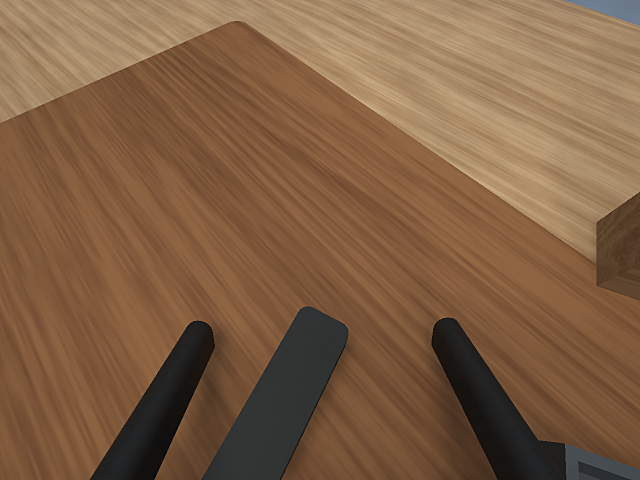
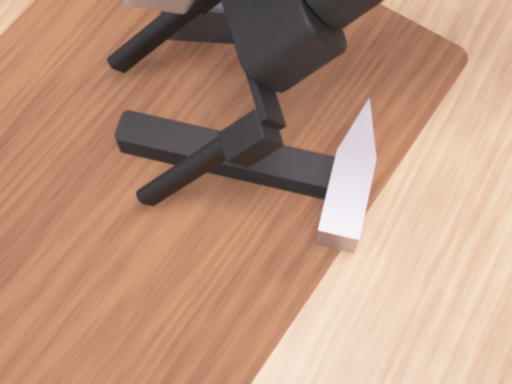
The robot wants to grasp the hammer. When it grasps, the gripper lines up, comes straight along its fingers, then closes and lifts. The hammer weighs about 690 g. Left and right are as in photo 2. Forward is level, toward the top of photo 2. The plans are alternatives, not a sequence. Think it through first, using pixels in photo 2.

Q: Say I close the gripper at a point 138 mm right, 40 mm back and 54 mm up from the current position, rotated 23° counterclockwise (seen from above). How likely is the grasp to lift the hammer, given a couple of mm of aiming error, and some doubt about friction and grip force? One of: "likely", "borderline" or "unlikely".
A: Open fingertips: (267, 88) and (367, 197)
Their height above the table: 69 mm
Way in: clear.
Between the pads: nothing. They close 41 mm to the side of it.
Answer: unlikely

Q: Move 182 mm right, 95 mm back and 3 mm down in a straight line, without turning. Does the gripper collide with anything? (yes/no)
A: Path of the gripper's tip: (131, 128) to (373, 245)
Height above the table: 15 mm to 12 mm
After 151 mm, a finger hits the hammer at (282, 147).
Answer: yes
